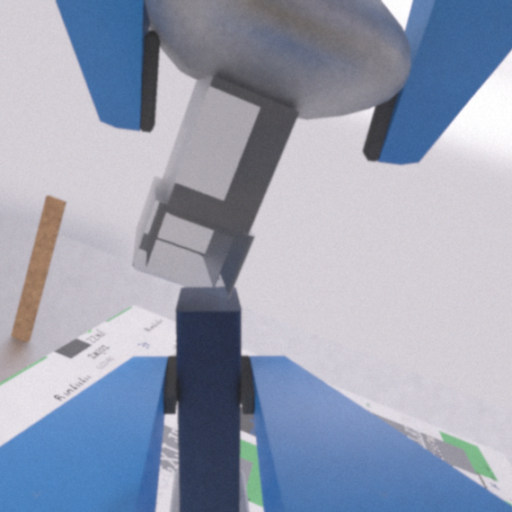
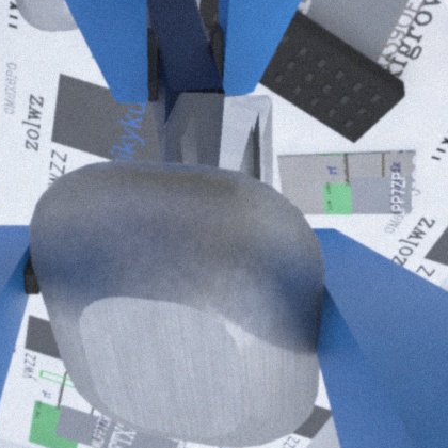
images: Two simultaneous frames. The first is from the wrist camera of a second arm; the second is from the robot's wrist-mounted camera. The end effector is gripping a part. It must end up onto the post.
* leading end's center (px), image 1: (177, 261)
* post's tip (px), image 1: (208, 297)
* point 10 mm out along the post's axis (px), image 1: (208, 244)
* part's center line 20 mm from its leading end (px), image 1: (217, 157)
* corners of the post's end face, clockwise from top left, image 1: (181, 287), (235, 286), (242, 311), (174, 311)
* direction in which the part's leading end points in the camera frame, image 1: [-0.36, 0.88, 0.32]
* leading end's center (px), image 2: (228, 157)
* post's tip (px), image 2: (193, 135)
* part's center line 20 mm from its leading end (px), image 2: (207, 225)
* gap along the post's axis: 7 mm
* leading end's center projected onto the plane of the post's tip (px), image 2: (221, 134)
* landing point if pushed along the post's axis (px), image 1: (178, 297)
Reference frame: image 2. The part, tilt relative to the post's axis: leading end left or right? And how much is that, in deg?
19 degrees right
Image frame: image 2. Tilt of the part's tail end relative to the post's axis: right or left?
left
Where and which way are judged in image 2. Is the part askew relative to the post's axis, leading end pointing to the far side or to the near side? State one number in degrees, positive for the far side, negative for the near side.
11
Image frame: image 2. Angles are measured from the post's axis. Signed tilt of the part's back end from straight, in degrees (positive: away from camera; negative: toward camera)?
-11°
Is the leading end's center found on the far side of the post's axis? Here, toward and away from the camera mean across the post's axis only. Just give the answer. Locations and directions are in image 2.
yes
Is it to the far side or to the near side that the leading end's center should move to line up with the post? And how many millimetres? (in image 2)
2 mm to the near side
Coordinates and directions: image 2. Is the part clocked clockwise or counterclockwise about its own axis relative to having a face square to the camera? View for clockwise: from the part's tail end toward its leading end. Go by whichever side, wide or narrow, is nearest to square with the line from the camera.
counterclockwise
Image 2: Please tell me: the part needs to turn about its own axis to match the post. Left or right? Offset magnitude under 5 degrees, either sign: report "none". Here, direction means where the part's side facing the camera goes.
right
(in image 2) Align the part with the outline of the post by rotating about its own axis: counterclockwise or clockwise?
clockwise
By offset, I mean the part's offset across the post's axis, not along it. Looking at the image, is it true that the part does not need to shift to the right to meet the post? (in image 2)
Yes
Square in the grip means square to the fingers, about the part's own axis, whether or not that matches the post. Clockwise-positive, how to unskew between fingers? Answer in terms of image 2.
+7°
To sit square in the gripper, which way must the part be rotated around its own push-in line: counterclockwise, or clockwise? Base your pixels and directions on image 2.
It must be rotated clockwise, by 7 degrees.
